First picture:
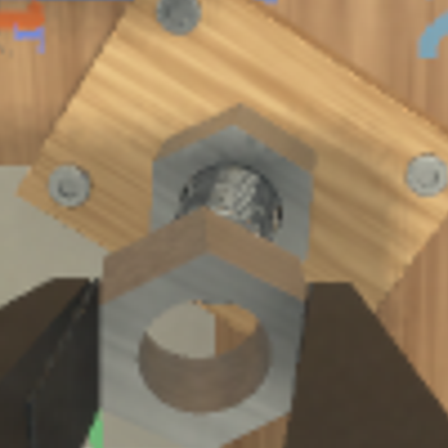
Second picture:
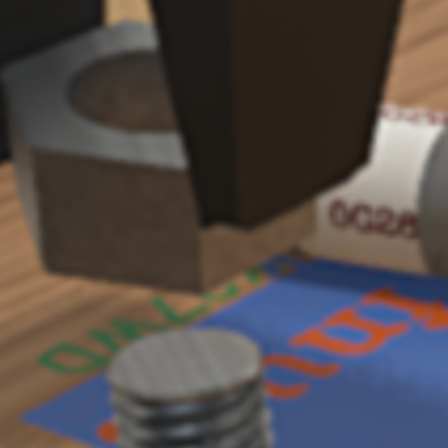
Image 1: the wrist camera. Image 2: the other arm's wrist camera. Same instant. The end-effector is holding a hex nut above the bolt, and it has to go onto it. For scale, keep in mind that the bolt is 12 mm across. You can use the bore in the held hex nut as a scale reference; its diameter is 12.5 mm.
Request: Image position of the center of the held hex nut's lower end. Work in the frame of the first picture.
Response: (201, 304)

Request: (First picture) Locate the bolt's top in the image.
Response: (214, 259)

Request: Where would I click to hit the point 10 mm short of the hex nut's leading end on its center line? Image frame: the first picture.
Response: (205, 356)

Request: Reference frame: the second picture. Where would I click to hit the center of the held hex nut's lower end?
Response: (165, 215)

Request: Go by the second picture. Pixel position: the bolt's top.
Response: (184, 359)

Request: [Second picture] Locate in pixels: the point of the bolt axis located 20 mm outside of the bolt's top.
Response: (151, 105)

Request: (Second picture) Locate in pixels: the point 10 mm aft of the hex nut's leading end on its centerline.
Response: (158, 92)

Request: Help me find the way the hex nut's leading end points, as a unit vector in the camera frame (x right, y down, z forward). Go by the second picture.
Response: [-0.06, 0.77, 0.63]

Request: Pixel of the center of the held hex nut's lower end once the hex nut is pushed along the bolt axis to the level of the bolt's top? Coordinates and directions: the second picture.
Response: (184, 360)

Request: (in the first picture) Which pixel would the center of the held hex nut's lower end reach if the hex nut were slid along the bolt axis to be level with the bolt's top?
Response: (215, 260)

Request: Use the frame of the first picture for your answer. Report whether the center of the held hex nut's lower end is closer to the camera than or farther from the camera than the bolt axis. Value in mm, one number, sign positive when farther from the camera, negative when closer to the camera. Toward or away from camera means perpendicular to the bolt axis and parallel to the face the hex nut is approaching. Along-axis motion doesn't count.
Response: 0.1

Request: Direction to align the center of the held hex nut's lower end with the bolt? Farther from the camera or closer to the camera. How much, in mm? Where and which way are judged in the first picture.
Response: closer, 0.1 mm

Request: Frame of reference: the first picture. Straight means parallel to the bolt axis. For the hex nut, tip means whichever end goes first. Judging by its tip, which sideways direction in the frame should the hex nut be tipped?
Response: Right

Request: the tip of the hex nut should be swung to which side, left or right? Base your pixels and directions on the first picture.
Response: right

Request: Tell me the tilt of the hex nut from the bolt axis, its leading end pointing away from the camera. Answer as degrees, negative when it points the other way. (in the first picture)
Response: -1

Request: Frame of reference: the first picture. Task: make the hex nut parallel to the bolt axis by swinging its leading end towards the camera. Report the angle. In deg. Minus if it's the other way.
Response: -1
